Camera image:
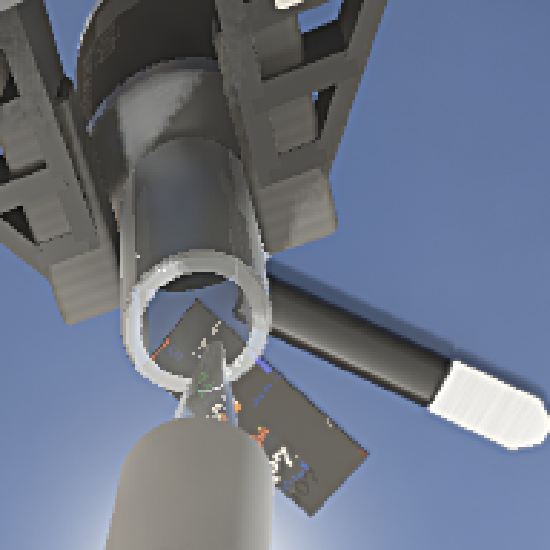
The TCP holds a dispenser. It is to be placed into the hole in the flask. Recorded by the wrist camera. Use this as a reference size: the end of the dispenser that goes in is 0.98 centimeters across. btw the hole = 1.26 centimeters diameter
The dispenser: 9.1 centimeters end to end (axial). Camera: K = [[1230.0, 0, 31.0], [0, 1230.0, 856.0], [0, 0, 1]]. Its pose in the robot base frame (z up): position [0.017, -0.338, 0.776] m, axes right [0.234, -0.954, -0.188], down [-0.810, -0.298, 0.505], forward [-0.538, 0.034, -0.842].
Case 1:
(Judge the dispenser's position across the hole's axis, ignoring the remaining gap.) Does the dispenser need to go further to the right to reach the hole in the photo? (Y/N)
N
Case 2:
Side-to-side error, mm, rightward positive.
2 mm
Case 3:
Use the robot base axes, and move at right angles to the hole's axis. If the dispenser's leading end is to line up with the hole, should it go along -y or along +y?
+y
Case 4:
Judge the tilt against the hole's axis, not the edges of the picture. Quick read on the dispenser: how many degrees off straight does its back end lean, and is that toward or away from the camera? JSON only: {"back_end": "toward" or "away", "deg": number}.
{"back_end": "toward", "deg": 5}
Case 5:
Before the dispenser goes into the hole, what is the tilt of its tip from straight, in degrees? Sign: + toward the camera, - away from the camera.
-5°
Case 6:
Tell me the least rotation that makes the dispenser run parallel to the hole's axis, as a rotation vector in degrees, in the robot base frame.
[7, -2, 2]
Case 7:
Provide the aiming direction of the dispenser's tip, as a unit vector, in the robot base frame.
[0.28, 0.09, -0.96]
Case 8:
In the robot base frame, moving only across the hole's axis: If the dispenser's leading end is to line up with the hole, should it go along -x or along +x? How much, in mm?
1 mm +x
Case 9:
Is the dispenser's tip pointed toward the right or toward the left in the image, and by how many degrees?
Toward the right, 6°
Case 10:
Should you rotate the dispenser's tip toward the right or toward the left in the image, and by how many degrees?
Toward the left, 6°
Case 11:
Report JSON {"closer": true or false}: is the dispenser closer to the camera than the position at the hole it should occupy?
{"closer": false}
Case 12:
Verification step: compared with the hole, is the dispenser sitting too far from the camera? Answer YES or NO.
YES
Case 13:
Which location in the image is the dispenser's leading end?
(214, 349)
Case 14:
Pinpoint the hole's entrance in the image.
(196, 326)
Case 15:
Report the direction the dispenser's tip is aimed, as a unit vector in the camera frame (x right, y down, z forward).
[0.16, -0.74, 0.66]
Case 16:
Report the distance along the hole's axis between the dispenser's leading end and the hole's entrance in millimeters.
2 mm
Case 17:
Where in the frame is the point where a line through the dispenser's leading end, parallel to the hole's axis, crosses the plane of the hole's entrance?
(213, 338)
